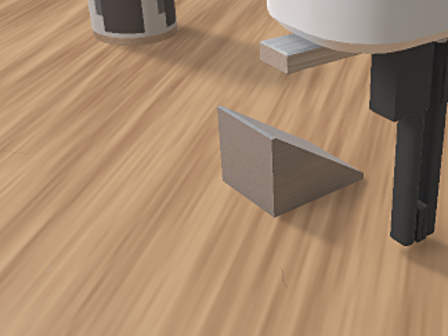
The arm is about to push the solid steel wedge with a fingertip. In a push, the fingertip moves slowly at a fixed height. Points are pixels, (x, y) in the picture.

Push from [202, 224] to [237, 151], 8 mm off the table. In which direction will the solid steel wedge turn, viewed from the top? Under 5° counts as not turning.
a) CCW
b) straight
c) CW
c
